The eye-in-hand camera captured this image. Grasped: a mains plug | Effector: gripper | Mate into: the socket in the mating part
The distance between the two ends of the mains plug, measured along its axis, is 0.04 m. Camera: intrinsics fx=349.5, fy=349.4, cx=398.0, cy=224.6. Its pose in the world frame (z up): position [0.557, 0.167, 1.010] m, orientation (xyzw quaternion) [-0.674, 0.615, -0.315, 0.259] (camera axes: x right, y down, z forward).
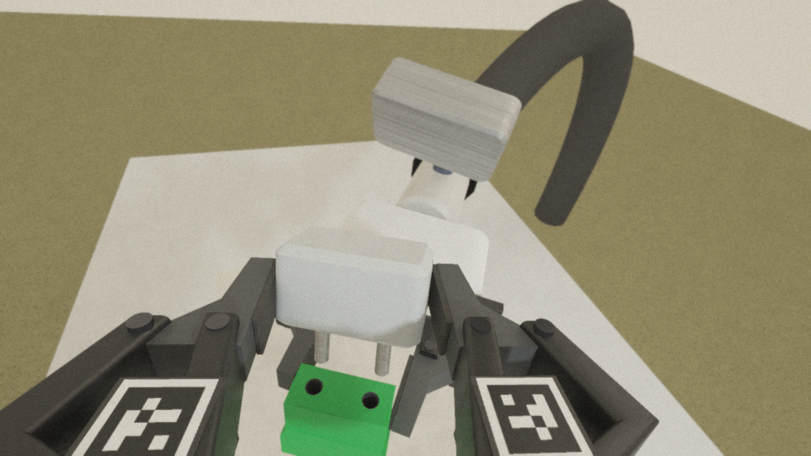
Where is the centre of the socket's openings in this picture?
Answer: (342, 393)
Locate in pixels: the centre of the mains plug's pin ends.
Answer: (351, 366)
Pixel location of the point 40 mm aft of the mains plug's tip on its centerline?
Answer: (359, 243)
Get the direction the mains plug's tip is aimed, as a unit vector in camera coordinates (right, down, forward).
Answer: [-0.10, 0.95, 0.29]
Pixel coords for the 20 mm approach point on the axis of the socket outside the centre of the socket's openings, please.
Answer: (345, 356)
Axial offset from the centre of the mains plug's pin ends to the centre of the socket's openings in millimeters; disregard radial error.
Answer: 14.2 mm
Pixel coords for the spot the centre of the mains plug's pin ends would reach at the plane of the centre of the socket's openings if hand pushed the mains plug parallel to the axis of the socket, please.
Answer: (348, 391)
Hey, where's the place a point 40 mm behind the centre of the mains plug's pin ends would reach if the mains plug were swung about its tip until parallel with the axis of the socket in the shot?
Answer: (361, 268)
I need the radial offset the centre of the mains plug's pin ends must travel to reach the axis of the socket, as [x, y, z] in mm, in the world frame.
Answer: [-0.8, 2.0, 0.2]
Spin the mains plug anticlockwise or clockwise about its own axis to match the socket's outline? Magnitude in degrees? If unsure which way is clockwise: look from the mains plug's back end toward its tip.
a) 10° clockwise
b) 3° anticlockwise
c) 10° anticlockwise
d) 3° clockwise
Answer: b
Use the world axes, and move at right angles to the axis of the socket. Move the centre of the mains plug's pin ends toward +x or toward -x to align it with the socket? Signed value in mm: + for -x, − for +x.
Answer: 0.8
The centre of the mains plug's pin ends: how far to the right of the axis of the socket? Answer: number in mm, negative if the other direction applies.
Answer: 2.0
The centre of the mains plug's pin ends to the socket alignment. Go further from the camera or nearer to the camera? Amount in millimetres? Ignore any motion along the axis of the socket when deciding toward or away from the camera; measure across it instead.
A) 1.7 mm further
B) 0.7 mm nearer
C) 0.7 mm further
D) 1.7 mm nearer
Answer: B
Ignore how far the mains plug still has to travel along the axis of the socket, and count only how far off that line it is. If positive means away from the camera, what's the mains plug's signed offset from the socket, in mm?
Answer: +0.7 mm
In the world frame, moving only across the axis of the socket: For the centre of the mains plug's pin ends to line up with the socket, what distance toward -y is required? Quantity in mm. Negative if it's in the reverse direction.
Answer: -2.0
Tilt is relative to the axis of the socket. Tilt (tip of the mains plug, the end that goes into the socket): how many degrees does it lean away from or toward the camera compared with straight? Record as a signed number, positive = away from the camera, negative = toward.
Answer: -18°
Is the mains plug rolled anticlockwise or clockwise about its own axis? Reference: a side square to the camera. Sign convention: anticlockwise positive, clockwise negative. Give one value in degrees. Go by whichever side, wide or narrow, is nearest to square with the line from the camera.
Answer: -15
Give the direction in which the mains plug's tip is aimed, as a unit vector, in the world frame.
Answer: [-0.43, -0.02, -0.90]
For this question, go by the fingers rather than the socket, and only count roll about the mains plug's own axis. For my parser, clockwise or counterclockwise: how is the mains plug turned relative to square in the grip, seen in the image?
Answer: clockwise
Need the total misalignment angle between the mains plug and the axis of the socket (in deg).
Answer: 18°
